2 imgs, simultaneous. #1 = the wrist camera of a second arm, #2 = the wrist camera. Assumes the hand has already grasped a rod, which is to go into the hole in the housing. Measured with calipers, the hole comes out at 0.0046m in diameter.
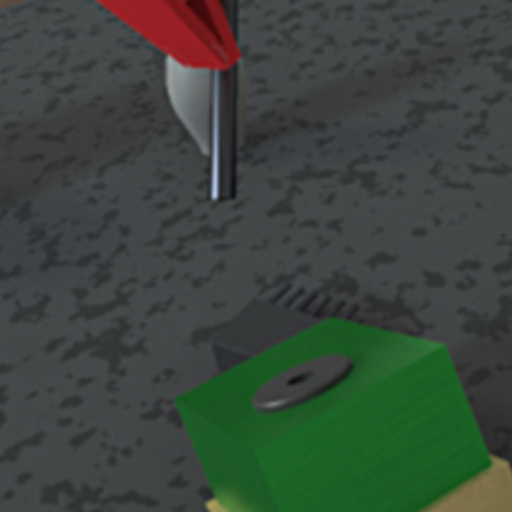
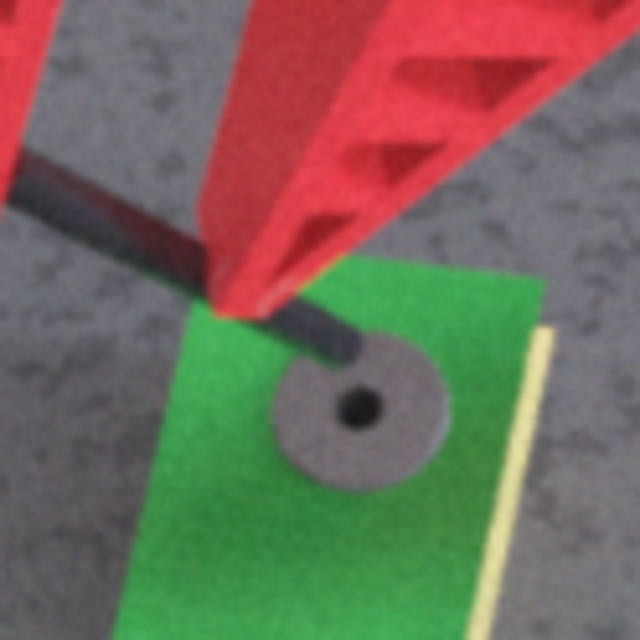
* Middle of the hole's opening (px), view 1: (300, 378)
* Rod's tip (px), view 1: (222, 199)
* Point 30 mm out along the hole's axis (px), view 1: (225, 196)
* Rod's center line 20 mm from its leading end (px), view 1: (224, 70)
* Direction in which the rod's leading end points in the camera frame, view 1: [0.02, 0.98, -0.19]
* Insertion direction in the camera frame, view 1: [0.37, 0.93, 0.07]
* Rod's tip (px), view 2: (340, 346)
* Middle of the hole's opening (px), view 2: (358, 408)
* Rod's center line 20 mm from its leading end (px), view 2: (209, 277)
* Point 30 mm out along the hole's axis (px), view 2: (350, 308)
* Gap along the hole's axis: 29.5 mm
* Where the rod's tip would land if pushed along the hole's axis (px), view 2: (350, 439)
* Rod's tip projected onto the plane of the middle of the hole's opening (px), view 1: (294, 375)

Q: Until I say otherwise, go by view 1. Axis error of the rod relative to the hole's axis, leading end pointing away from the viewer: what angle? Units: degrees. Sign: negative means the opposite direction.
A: -12

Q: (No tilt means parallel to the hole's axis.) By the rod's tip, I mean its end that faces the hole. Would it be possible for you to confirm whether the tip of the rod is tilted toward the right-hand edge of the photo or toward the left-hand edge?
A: It is tilted toward the left-hand edge.

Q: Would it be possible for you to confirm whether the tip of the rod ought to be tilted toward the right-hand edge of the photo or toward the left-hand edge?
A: It ought to be tilted toward the right-hand edge.

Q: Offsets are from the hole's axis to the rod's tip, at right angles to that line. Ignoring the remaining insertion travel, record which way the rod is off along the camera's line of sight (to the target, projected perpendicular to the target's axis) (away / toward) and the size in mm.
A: Away, 3.1 mm

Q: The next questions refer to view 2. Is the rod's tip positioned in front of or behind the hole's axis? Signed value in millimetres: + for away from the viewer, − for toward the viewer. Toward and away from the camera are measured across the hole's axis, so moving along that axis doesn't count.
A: -3.0

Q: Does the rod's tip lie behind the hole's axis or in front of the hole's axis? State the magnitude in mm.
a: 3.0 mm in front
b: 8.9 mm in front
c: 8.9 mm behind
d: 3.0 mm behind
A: a

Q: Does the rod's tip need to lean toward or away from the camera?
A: It needs to lean away from the camera.

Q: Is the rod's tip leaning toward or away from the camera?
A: It's leaning toward the camera.
